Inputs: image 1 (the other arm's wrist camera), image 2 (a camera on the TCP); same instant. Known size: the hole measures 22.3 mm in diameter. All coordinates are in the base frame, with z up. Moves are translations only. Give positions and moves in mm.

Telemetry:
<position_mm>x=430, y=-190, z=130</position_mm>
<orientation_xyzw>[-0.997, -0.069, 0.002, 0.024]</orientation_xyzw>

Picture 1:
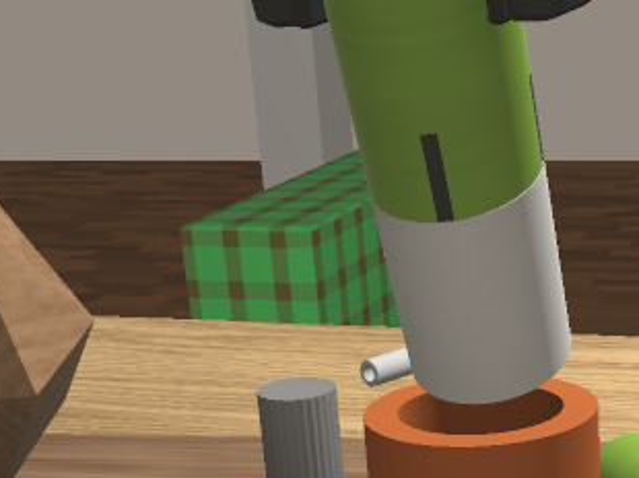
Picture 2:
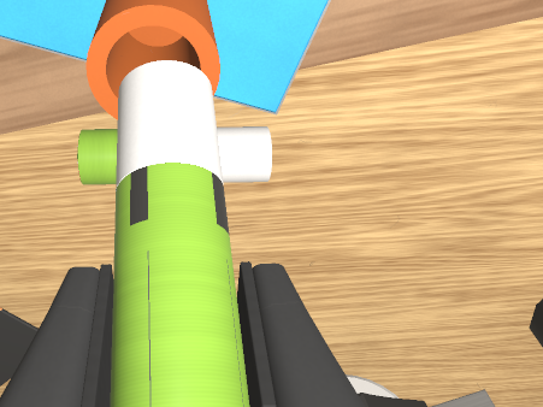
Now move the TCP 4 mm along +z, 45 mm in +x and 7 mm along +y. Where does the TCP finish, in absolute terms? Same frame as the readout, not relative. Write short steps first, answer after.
Now at x=430, y=-190, z=130
Move by x=45, y=7, z=4
x: 430 + 45 = 475
y: -190 + 7 = -183
z: 130 + 4 = 134
Answer: x=475, y=-183, z=134
